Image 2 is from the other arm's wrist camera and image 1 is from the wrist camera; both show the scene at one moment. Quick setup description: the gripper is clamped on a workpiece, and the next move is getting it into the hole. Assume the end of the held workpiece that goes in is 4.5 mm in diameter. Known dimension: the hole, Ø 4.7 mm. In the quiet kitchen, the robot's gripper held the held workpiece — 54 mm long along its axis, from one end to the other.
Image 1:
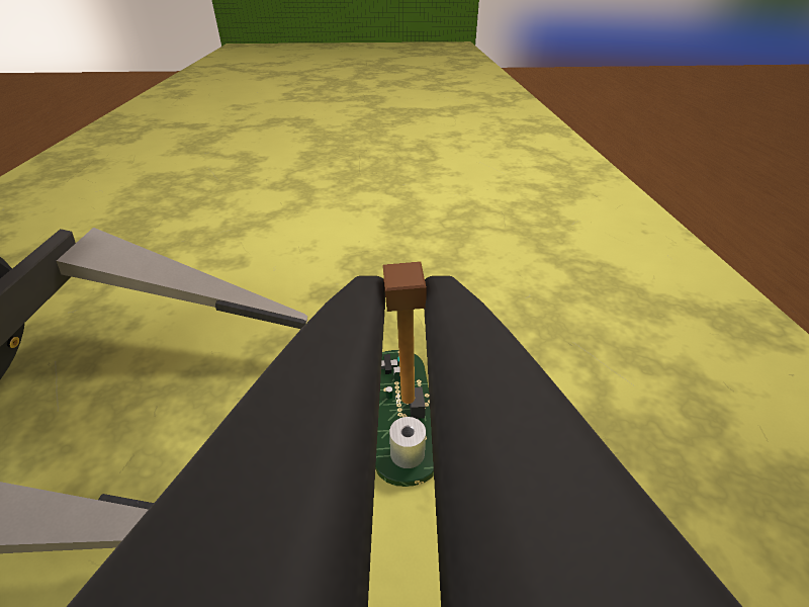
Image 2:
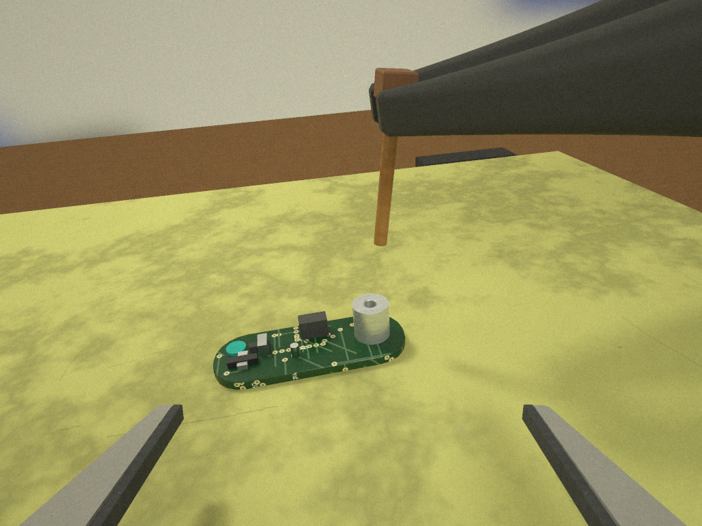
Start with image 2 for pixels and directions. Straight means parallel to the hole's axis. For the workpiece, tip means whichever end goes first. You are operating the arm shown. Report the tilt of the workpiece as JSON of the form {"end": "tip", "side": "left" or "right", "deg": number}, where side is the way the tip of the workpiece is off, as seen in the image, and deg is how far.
{"end": "tip", "side": "left", "deg": 7}

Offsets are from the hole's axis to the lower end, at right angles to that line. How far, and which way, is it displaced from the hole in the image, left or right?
5 mm right
